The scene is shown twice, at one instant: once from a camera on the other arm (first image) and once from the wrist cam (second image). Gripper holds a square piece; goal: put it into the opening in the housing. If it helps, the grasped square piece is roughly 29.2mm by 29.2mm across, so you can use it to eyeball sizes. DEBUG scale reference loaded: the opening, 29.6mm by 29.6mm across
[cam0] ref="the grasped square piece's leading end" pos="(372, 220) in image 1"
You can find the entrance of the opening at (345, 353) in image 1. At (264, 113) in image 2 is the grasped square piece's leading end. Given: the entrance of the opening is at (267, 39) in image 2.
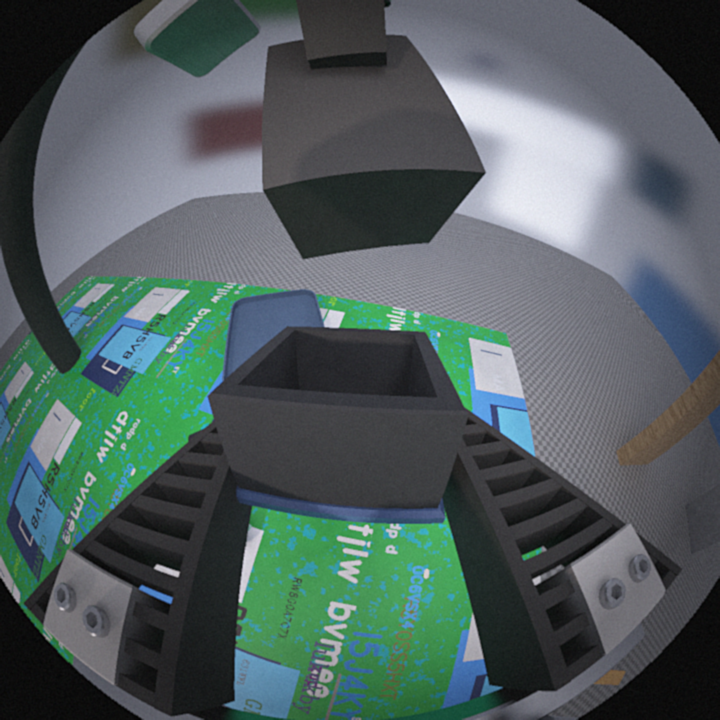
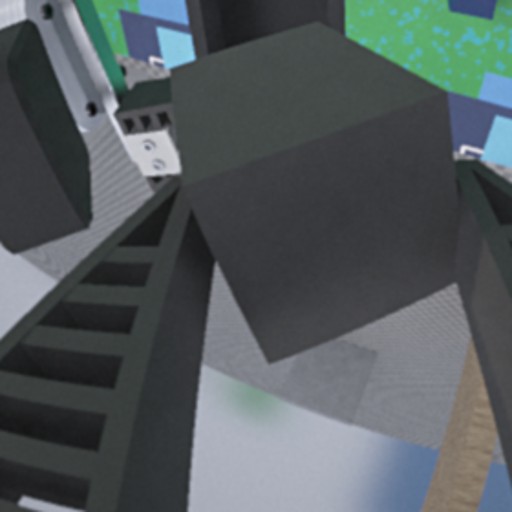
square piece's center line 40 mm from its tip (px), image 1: (341, 89)
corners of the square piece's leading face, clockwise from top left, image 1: (262, 189), (486, 172), (429, 243), (302, 259)
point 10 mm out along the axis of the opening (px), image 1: (345, 301)
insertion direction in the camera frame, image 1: [-0.02, 0.92, 0.39]
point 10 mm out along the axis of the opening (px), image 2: (264, 59)
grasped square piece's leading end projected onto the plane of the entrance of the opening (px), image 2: (271, 55)
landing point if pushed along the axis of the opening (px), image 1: (368, 353)

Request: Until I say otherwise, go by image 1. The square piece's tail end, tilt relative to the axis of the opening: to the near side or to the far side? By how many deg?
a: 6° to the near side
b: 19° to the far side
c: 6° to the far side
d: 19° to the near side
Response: b

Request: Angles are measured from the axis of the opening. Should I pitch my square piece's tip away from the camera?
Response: Yes.

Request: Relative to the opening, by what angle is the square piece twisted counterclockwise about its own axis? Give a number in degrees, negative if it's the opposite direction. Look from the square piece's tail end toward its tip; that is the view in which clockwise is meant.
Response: 8

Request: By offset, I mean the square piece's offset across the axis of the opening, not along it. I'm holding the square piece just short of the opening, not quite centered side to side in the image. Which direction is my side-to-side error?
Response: Rightward.

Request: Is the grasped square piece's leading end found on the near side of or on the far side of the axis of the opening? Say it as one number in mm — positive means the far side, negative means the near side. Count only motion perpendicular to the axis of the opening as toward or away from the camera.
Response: 0.2

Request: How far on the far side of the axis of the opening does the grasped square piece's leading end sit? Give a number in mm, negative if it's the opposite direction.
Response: 0.2

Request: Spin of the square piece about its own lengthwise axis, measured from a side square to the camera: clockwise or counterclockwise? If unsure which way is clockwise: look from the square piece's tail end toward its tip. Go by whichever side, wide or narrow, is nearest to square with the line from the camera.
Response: counterclockwise

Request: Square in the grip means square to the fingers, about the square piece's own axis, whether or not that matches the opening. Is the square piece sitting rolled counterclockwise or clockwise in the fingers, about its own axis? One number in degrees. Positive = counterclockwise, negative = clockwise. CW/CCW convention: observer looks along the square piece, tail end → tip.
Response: 10
